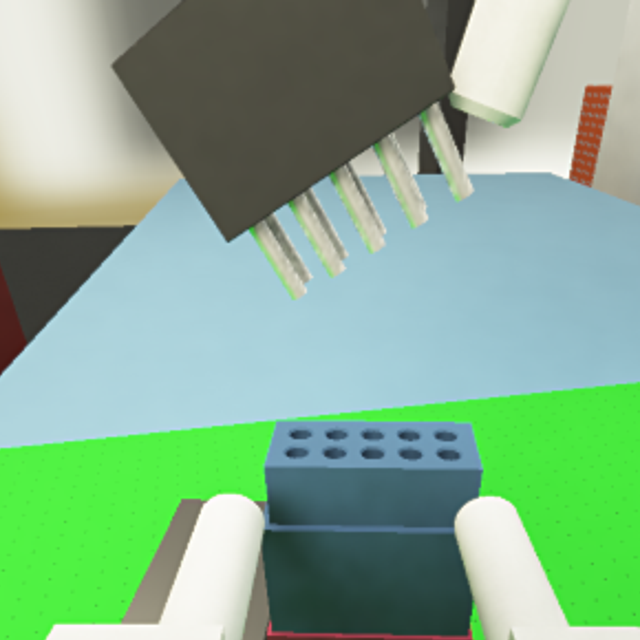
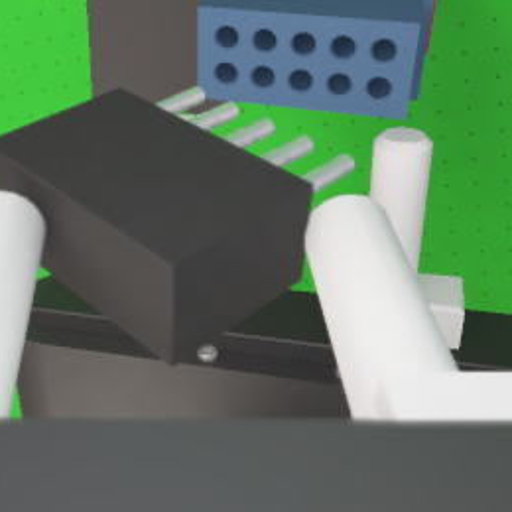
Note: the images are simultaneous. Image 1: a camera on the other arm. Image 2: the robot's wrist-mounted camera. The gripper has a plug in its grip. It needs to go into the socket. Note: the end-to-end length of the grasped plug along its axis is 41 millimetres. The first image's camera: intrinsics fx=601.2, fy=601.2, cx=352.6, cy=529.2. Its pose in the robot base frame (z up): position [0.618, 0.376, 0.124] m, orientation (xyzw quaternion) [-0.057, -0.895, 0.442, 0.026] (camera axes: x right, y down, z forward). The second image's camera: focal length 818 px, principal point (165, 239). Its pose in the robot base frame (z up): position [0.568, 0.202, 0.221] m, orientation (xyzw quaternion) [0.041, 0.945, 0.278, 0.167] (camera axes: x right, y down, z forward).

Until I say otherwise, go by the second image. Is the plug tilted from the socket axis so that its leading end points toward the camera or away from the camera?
Toward
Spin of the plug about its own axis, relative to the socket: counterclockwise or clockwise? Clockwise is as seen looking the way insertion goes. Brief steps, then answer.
Across its leading end, its midline runs from (263, 175) to (267, 118)
Matched to the socket, that would run from (264, 176) to (266, 117)
So it's rolled about 2° clockwise
=> Clockwise
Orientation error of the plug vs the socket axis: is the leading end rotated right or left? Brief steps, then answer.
Leading end at (265, 147)
30 mm back along its center line: (130, 217)
If it were straight, that would be at (223, 245)
The difference has a component of 99.0 px left
At about 6.98 px/mm, that's 99.0 / 6.98 = 14.2 mm
Its tail end leans asin(14.2 / 30) = 28° that way, so its leading end points right
=> Right
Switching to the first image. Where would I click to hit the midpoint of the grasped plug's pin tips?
(378, 242)
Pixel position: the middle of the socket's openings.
(373, 443)
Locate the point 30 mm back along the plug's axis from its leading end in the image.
(281, 54)
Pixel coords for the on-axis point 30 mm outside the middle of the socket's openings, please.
(375, 300)
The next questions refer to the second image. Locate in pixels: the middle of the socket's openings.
(301, 63)
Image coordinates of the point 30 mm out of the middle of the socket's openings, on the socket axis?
(274, 125)
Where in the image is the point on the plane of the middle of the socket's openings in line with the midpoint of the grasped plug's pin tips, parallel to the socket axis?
(303, 60)
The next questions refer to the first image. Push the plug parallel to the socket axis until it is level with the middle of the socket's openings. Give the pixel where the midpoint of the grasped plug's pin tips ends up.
(374, 441)
